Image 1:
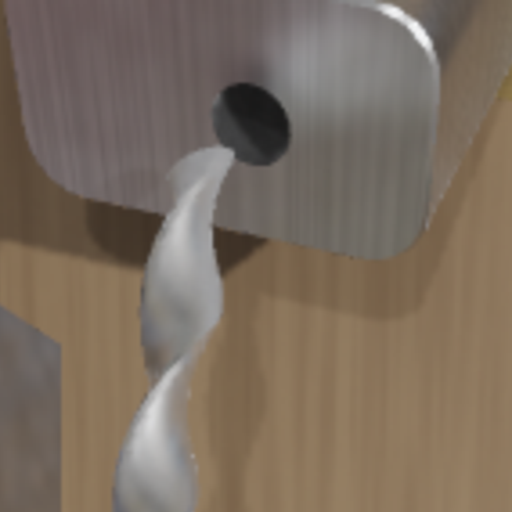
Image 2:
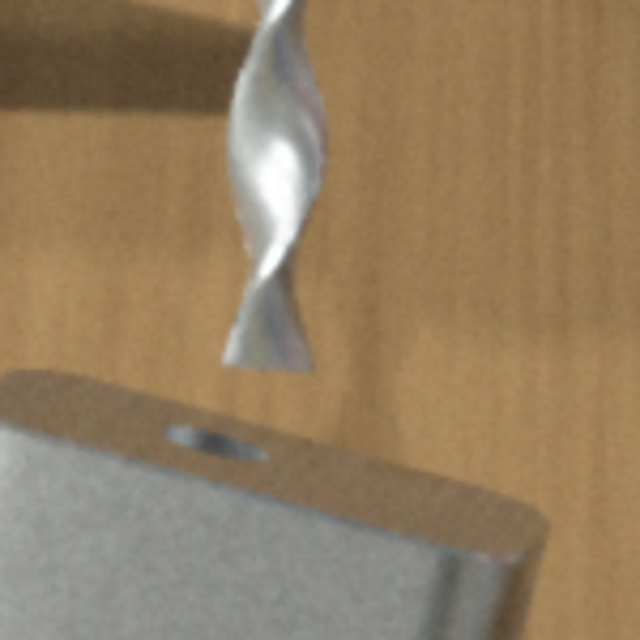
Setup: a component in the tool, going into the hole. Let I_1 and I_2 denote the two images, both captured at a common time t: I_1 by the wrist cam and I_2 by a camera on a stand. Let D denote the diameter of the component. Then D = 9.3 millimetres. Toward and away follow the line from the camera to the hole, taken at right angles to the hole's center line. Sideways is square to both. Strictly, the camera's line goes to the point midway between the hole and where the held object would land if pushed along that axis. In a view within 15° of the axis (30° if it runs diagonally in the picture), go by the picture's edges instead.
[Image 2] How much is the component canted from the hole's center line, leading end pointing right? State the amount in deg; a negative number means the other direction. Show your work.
Leading end at [269, 368]
20 mm back along its center line: [277, 146]
If it were straight, that would be at [323, 150]
The difference has a component of 45.2 px left
At about 11.24 px/mm, that's 45.2 / 11.24 = 4.0 mm
Its tail end leans asin(4.0 / 20) = 12° that way, so its leading end points right
Final answer: 12
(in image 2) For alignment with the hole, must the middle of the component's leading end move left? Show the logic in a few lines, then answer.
Leading end at [269, 368], hole at [214, 443]
Gap along the axis ≈ 7.8 mm
Pushed straight in, it lands at [248, 451]
Its miss has a component of 35.0 px right
Scale that way ≈ 11.19 px/mm
Offset = 35.0 / 11.19 = 3.1 mm
Final answer: Yes
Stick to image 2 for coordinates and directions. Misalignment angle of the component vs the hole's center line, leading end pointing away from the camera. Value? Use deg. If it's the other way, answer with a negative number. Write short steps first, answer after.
If it were straight, the component would be seen about 80° from end-on
It's seen about 98° from end-on
Its tail end leans 98 - 80 = 18° away from the camera, so its leading end points toward the camera
Final answer: -18
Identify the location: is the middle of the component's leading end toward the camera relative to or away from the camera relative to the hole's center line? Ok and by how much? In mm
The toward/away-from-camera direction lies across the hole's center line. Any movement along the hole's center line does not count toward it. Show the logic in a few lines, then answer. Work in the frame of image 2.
Image 2: leading end at [269, 368], hole at [214, 443]
Image 1: leading end at [200, 166], hole at [251, 125]
Let g be the gap along the axis, d the offset away from image 2's camera, and s the offset to the right in image 2
s ≈ 3.1 mm
In image 2 it looks 7.7 mm out along the axis: 0.98 g + 0.2 d = 7.7
In image 1 it looks -2.2 mm across the axis (right is positive): 0.65 d - 0.76 s = -2.2
Solving: g = 7.8 mm, d = 0.2 mm
Final answer: 0.2 mm away
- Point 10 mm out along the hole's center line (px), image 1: [217, 176]
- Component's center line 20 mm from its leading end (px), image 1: [179, 319]
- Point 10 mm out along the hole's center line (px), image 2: [241, 336]
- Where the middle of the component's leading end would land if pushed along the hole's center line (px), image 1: [226, 127]
